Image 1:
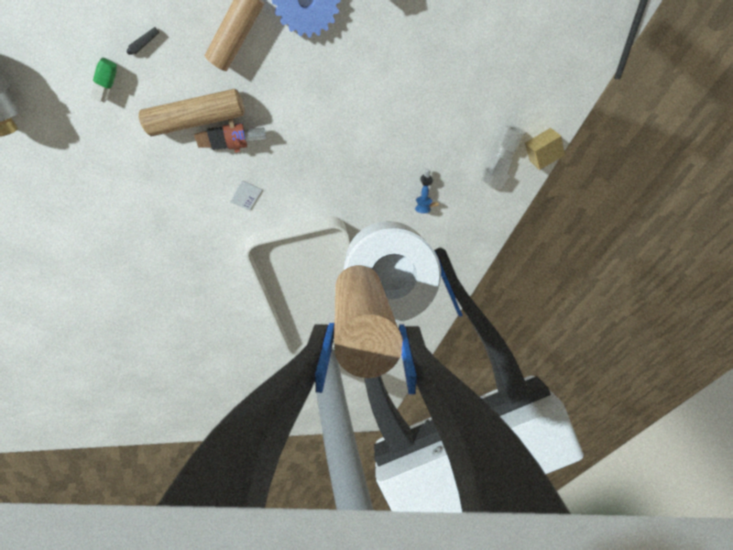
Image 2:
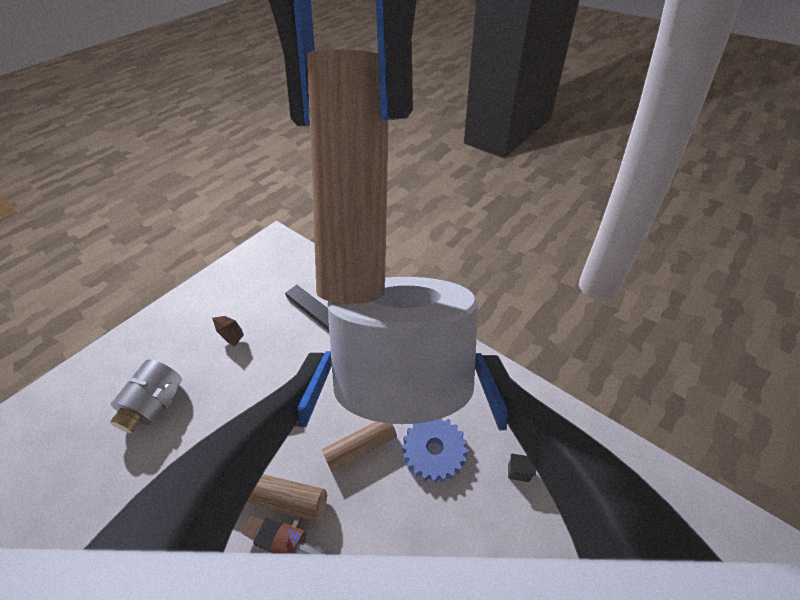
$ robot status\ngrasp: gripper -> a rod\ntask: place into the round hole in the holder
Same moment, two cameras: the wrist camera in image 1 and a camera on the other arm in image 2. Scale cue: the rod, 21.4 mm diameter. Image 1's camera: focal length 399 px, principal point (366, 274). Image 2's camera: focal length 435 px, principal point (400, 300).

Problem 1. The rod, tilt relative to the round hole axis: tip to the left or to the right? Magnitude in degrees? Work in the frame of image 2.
2° left
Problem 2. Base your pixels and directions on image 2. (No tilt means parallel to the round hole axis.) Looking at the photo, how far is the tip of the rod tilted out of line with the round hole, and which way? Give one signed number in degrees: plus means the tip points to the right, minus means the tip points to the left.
-2°
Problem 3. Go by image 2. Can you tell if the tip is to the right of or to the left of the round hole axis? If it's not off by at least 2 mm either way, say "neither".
Left
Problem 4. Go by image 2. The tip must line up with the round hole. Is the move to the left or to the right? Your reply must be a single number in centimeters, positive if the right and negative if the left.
1.7
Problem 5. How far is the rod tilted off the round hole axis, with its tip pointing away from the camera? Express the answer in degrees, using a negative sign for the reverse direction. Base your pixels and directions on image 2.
2
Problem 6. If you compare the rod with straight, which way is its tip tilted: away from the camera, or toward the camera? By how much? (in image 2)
Away from the camera, 2 degrees
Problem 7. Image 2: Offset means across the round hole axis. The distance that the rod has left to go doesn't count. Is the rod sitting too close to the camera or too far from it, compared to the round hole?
Too far
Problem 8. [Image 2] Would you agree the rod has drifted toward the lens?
No
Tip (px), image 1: (358, 287)
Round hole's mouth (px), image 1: (393, 276)
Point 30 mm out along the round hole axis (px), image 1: (399, 296)
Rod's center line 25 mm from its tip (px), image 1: (361, 304)
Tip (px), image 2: (350, 291)
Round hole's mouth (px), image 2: (405, 295)
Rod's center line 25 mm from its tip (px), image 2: (350, 211)
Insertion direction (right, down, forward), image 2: [0.01, 0.95, 0.32]
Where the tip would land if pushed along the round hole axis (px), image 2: (351, 293)
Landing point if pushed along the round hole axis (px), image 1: (358, 286)
